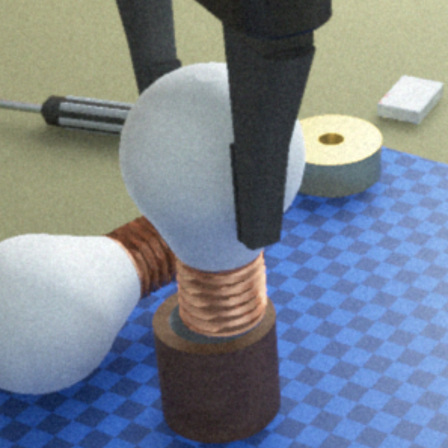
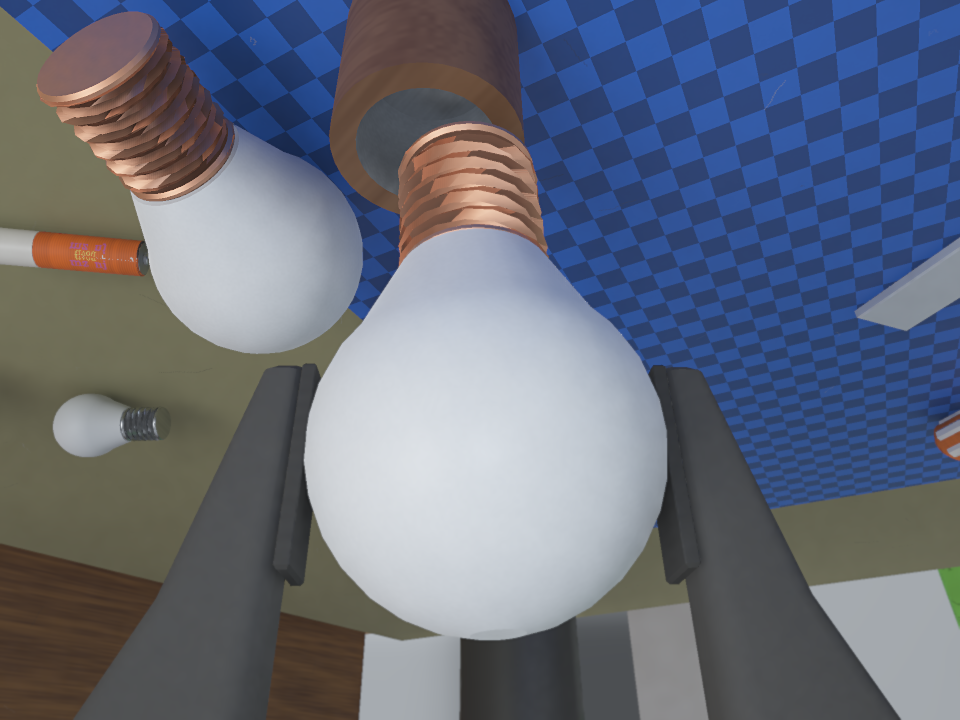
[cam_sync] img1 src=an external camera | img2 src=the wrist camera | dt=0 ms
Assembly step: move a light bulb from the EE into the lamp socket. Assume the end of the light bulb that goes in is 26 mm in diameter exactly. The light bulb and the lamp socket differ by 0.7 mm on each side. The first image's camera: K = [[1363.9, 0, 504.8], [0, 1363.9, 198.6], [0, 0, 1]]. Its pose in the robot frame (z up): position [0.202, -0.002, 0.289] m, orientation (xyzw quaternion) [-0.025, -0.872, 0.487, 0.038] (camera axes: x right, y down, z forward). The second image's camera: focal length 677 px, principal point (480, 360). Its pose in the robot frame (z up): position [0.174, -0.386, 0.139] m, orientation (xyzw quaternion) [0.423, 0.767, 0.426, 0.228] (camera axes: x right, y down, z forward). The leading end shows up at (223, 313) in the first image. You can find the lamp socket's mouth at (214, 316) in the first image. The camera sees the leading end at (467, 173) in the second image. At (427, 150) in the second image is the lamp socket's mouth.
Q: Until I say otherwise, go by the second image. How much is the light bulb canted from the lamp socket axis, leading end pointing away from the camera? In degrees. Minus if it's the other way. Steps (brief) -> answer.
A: If it were straight, the light bulb would be seen about 42° from end-on
It's seen about 43° from end-on
Its rear end leans 43 - 42 = 1° farther from the camera, so its leading end points closer to the camera
Final answer: -1
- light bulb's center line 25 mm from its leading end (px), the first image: (219, 246)
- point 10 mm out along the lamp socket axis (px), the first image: (212, 290)
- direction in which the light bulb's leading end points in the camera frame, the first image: [-0.07, 0.83, 0.56]
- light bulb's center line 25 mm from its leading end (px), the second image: (474, 277)
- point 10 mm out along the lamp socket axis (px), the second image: (426, 186)
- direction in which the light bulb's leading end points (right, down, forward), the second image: [-0.06, -0.85, 0.53]
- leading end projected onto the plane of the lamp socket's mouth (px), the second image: (467, 151)
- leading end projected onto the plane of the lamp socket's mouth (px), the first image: (224, 329)
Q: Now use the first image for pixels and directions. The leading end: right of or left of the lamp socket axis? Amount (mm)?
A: 2.7 mm right
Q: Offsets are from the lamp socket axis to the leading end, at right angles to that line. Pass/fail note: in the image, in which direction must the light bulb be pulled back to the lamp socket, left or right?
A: Left
